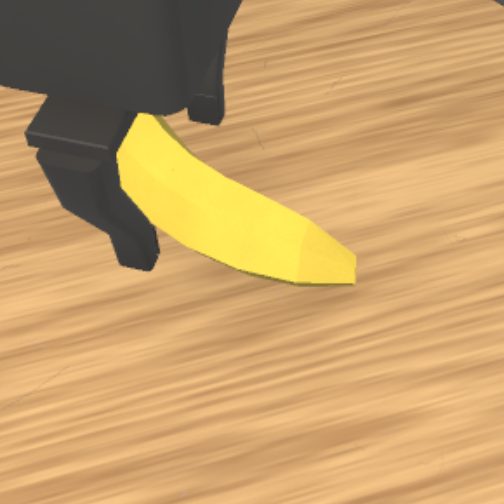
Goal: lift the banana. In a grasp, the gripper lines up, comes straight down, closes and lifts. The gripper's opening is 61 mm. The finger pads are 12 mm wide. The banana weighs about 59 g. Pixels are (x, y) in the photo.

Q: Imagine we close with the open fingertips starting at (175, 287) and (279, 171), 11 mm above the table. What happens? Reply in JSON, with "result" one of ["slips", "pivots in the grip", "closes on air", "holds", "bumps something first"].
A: {"result": "holds"}
